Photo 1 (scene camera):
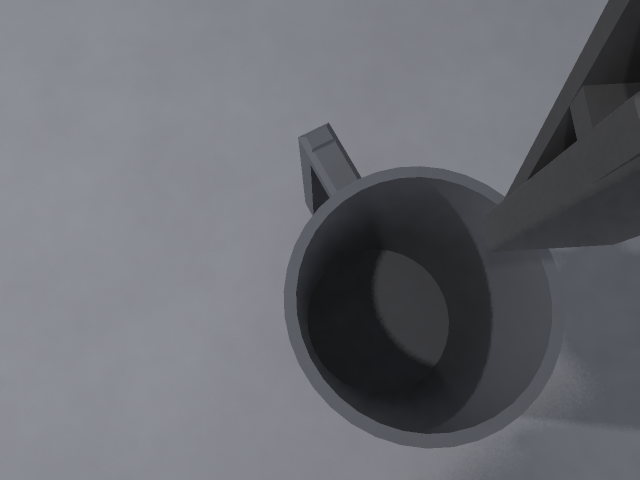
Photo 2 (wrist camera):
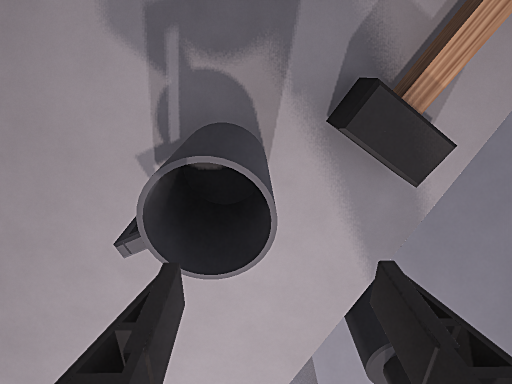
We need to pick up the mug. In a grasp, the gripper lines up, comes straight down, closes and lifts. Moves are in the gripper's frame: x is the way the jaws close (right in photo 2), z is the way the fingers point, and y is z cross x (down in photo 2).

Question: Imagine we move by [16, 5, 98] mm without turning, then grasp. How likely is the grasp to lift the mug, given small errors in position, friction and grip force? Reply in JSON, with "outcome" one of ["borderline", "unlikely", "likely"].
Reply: {"outcome": "likely"}

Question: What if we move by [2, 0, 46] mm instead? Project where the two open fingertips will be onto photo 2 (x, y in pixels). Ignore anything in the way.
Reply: [206, 222] and [340, 221]

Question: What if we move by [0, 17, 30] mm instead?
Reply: [200, 269] and [342, 267]

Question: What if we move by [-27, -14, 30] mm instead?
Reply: [134, 213] and [292, 212]

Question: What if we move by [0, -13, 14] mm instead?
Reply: [187, 232] and [364, 231]
